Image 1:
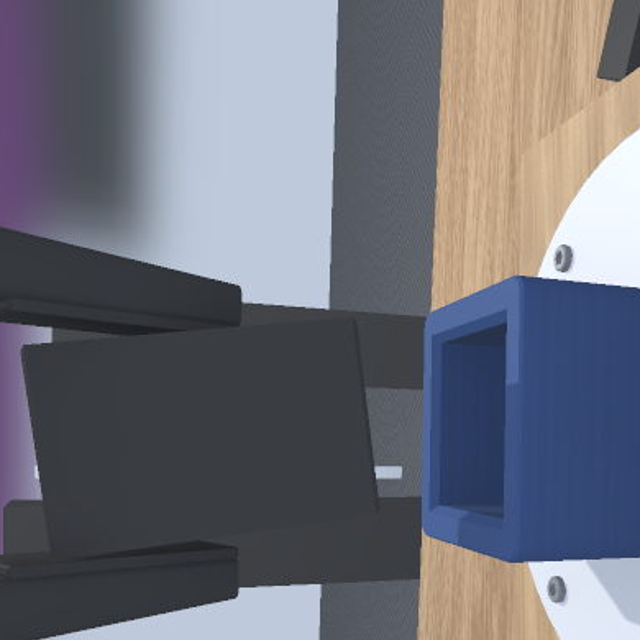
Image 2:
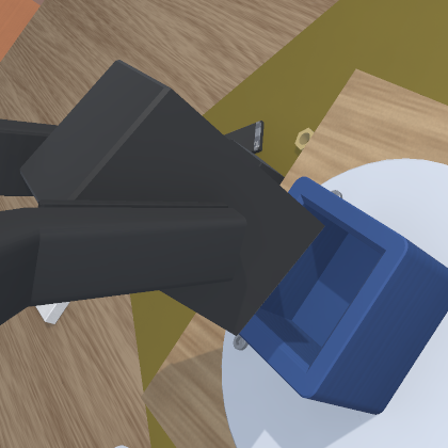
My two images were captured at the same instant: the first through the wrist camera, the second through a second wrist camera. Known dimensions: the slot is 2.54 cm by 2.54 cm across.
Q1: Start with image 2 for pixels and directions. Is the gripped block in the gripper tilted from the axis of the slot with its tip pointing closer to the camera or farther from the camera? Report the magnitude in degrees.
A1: closer, 7 deg

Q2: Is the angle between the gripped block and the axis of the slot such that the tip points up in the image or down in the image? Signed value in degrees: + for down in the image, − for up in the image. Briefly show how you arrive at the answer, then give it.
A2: Tip at (252, 254)
30 mm back along its center line: (124, 159)
If it were straight, that would be at (117, 190)
The difference has a component of 31.0 px up in the image
At about 6.69 px/mm, that's 31.0 / 6.69 = 4.6 mm
Its tail end leans asin(4.6 / 30) = 9° that way, so its tip points down in the image
Answer: 9
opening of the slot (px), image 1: (463, 422)
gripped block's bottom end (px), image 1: (357, 418)
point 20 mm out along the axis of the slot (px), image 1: (323, 418)
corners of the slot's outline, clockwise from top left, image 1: (434, 342), (502, 319), (499, 519), (431, 505)
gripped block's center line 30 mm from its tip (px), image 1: (119, 445)
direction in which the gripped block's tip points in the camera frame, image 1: [0.96, -0.13, 0.24]
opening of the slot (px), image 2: (302, 277)
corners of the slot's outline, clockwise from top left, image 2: (300, 200), (378, 252), (305, 364), (236, 299)
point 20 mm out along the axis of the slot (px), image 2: (235, 245)
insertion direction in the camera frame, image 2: [0.53, 0.36, 0.77]
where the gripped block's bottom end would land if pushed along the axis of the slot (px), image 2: (302, 278)
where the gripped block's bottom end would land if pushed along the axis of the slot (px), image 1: (464, 421)

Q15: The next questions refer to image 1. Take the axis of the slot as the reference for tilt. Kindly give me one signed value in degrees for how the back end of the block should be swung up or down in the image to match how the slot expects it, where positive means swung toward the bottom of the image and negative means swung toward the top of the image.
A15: -8°

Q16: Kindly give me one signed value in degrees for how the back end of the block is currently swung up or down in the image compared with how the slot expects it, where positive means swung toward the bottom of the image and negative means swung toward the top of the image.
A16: +8°
